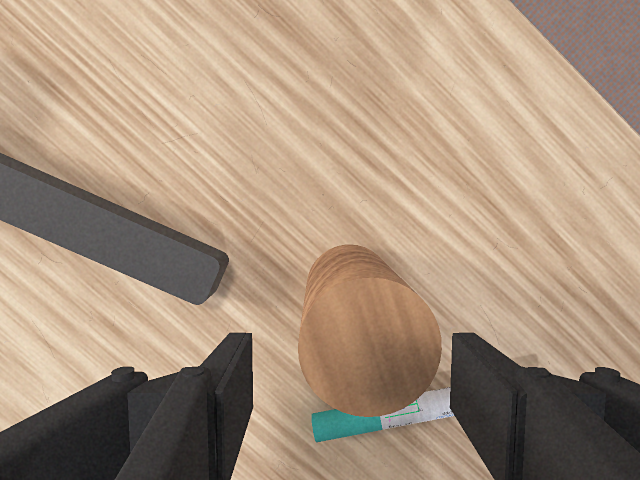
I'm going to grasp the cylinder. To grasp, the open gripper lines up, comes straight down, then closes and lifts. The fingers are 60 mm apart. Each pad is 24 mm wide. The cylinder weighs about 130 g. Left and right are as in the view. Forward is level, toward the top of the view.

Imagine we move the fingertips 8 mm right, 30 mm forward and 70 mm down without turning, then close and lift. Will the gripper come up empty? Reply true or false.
true

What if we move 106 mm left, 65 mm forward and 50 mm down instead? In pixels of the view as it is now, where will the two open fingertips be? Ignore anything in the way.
(9, 165) and (157, 165)

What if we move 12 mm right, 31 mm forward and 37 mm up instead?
(281, 298) and (570, 299)
